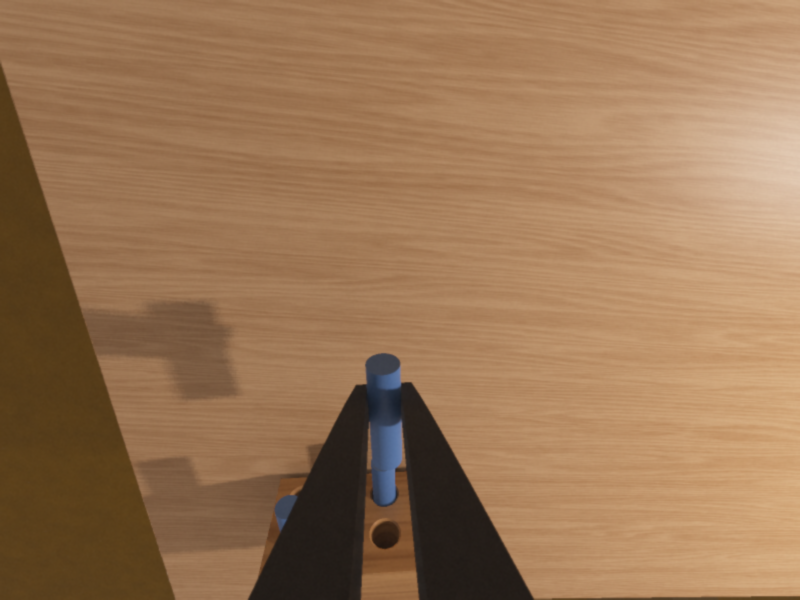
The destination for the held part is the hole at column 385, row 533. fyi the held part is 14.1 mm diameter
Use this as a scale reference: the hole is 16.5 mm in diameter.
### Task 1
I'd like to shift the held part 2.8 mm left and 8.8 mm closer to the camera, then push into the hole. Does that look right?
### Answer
Not yet. That move goes the wrong way. Move the held part 2.8 mm left and 8.8 mm farther from the camera. Then push it straight in.
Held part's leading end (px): [387, 457]
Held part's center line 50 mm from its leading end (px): [383, 374]
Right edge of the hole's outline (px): [399, 532]
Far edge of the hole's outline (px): [384, 519]
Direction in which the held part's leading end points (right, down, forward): [0.01, 0.87, 0.50]
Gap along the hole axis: 74.8 mm
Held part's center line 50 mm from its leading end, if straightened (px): [383, 374]
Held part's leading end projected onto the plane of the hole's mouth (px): [391, 548]
